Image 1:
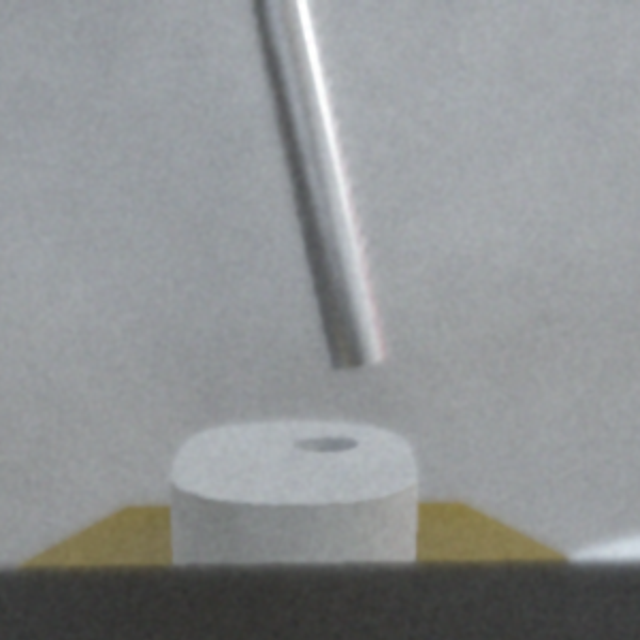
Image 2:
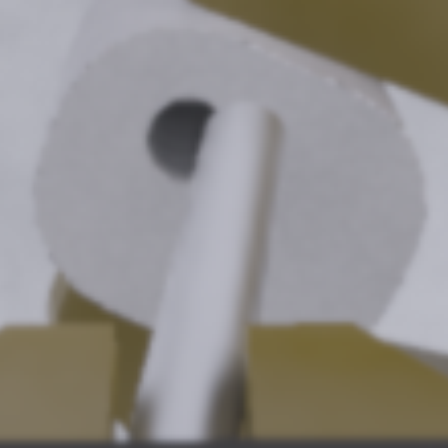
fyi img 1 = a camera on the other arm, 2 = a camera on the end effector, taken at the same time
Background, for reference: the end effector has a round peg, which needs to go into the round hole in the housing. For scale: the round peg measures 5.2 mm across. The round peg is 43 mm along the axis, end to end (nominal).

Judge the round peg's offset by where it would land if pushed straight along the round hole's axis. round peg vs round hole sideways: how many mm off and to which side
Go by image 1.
3 mm, right
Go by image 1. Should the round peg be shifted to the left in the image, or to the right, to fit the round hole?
It should be shifted to the left.
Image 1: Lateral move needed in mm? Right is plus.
-3 mm
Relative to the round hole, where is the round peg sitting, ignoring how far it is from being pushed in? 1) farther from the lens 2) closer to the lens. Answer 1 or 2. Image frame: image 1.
2
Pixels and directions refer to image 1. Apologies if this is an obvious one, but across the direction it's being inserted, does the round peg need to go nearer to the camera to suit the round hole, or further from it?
further
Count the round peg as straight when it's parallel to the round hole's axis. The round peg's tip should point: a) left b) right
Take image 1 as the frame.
a
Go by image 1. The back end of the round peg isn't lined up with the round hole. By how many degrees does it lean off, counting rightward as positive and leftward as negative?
-13°
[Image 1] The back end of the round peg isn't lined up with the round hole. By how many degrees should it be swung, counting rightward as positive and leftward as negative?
+13°
